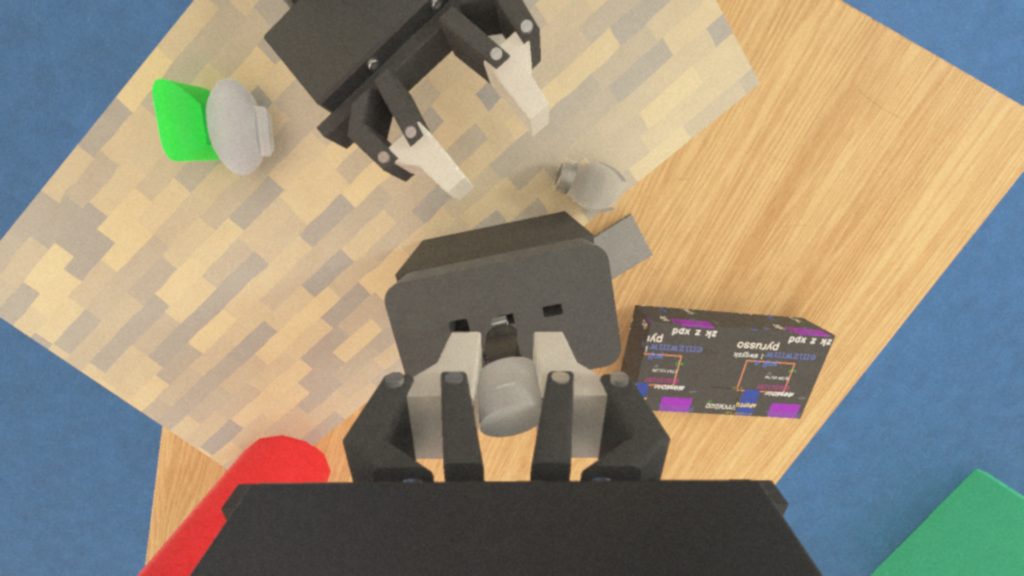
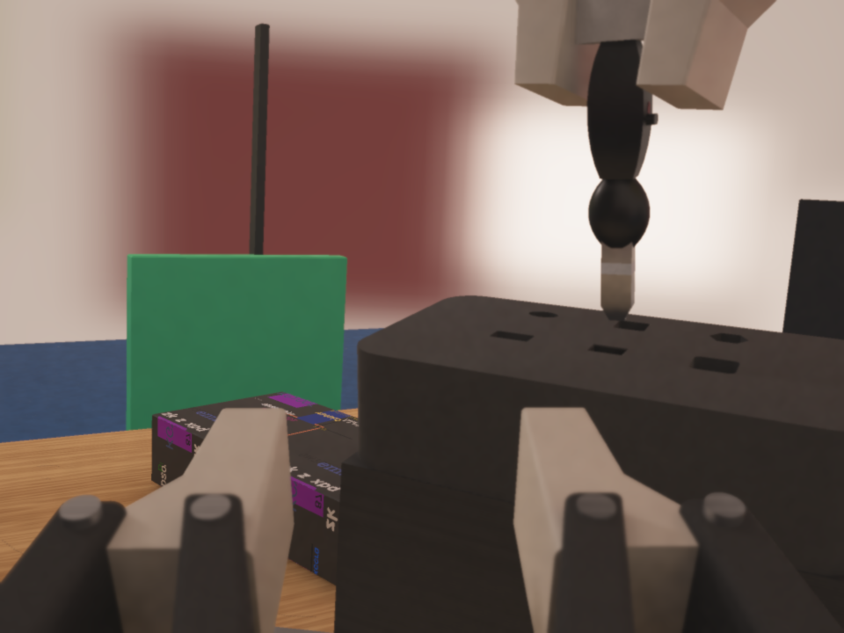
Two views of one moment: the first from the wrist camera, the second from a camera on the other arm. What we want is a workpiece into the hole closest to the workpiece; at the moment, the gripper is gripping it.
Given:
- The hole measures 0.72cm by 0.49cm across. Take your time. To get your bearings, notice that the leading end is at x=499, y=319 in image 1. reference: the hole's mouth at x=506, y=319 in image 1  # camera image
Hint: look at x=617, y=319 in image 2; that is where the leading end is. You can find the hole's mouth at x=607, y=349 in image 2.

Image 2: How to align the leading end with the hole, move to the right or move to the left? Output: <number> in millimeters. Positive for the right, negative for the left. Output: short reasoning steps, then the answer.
Leading end at x=617, y=319, hole at x=607, y=349
Gap along the axis ≈ 8.0 mm
Pushed straight in, it lands at x=614, y=355
Its miss has a component of 7.6 px to the right
Scale that way ≈ 4.72 px/mm
Offset = 7.6 / 4.72 = 1.6 mm
Answer: -1.6
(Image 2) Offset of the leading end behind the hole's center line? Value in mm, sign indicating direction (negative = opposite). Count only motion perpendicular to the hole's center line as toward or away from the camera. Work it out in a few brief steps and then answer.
Image 2: leading end at x=617, y=319, hole at x=607, y=349
Image 1: leading end at x=499, y=319, hole at x=506, y=319
Let g be the gap along the axis, d the offset away from image 2's camera, and s the offset to the right in image 2
s ≈ 1.6 mm
In image 2 it looks 6.6 mm out along the axis: 0.96 g + 0.29 d = 6.6
In image 1 it looks -0.3 mm out along the axis: 0.31 g + 0.87 d + 0.38 s = -0.3
Solving: g = 8.1 mm, d = -3.9 mm
Answer: -3.9
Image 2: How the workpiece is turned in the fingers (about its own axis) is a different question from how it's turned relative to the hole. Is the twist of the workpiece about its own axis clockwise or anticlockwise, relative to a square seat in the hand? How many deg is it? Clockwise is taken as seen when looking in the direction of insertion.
Anticlockwise, 14°
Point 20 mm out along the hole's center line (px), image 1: x=506, y=334
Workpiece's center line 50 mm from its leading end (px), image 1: x=505, y=363
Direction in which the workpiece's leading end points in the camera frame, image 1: [-0.07, -0.20, 0.98]
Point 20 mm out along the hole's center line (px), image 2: x=613, y=260
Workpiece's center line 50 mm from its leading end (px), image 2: x=620, y=76
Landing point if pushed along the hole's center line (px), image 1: x=499, y=313
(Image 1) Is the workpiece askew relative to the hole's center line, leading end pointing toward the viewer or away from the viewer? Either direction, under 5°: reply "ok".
ok
